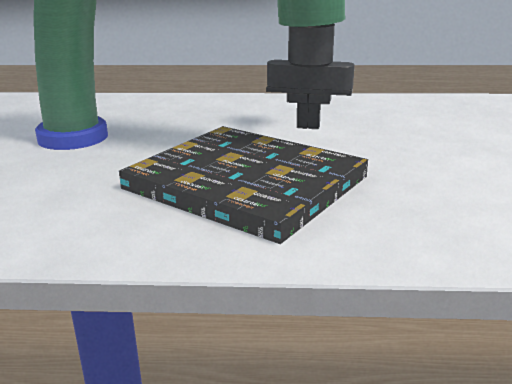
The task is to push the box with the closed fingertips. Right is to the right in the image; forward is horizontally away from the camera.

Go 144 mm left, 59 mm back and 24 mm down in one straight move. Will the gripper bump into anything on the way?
Yes
